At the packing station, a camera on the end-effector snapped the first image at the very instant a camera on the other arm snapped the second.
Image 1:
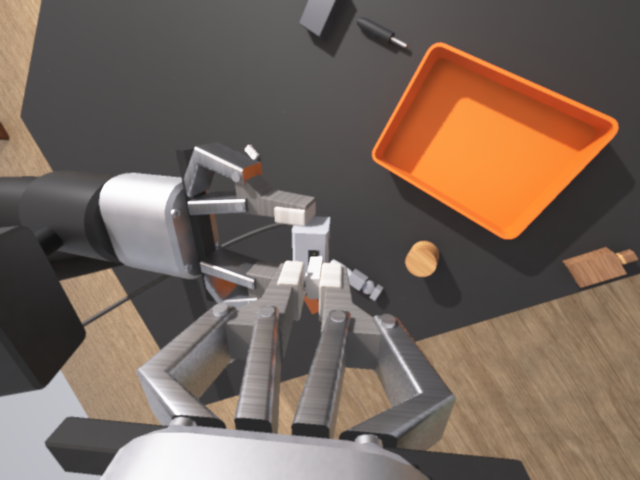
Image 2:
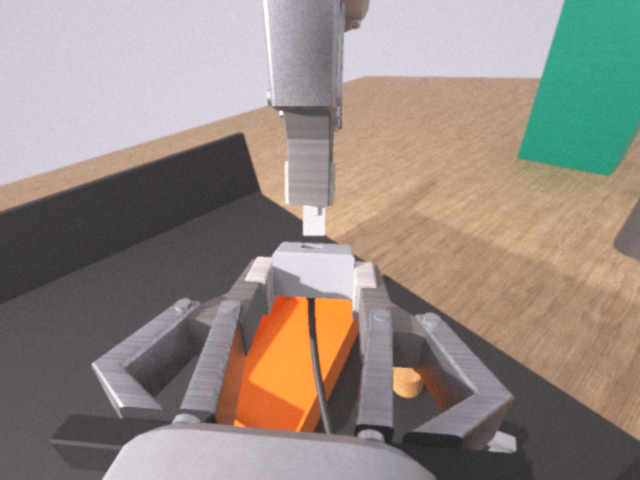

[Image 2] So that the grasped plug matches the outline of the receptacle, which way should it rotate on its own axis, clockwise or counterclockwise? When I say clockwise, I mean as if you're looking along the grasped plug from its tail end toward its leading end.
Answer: clockwise

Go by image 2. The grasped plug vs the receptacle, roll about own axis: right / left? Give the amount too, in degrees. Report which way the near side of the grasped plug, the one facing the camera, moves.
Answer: right, 6°

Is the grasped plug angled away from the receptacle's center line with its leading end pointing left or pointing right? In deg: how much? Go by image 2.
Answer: 0°

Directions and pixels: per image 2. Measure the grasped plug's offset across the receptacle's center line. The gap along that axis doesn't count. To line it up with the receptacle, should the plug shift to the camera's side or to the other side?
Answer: the camera's side

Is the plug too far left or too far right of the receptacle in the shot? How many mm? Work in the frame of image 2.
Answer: Right, 0.7 mm

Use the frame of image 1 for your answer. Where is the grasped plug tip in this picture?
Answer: (317, 264)

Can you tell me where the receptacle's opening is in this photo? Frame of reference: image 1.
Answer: (313, 258)

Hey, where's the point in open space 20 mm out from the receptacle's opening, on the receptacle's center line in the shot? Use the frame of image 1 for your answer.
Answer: (309, 281)

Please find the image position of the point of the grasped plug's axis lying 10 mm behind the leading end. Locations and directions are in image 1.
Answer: (315, 276)

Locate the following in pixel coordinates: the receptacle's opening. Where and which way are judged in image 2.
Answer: (311, 246)

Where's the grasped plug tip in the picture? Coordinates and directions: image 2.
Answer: (313, 234)

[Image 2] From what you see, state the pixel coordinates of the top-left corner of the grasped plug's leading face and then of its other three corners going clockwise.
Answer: (303, 232), (323, 232), (324, 235), (303, 235)

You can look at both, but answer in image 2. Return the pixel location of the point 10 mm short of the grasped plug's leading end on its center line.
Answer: (314, 211)

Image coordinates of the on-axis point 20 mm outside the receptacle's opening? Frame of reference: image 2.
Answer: (312, 200)

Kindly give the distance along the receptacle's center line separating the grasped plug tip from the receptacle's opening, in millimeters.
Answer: 5.1 mm

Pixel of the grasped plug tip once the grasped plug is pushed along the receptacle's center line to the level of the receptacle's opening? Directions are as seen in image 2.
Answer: (313, 245)

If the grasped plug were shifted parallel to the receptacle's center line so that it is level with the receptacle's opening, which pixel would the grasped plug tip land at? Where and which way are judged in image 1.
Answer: (318, 259)

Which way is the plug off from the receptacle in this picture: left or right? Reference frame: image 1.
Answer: right
